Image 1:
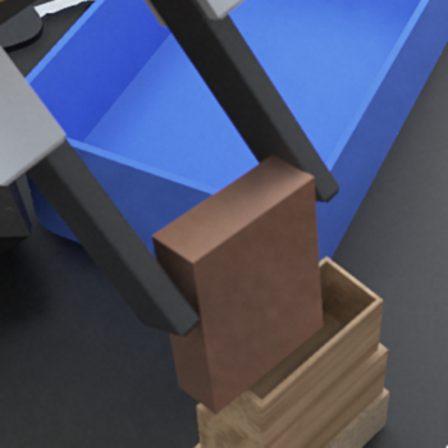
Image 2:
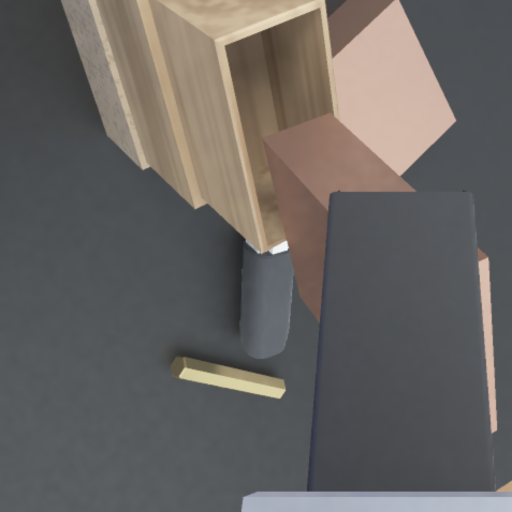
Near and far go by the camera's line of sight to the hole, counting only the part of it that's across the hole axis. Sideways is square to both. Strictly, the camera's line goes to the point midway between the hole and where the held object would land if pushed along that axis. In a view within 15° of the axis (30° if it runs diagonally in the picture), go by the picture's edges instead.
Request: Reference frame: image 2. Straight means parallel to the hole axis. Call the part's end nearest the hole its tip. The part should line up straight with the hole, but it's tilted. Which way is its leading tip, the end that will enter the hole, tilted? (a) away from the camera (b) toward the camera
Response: a
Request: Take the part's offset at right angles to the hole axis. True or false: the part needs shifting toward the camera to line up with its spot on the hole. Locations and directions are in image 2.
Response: True
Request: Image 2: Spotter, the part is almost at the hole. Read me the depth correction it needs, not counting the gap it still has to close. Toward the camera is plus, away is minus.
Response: +13 mm
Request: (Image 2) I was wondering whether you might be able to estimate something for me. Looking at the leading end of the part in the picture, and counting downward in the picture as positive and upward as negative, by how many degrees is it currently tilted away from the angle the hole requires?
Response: -5°
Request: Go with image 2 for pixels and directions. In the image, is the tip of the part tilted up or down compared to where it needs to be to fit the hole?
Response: up
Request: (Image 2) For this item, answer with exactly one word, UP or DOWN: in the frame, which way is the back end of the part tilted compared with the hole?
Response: DOWN
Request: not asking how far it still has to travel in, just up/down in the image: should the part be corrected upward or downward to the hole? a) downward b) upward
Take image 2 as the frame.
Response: b
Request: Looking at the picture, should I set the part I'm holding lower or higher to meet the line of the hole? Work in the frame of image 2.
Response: higher
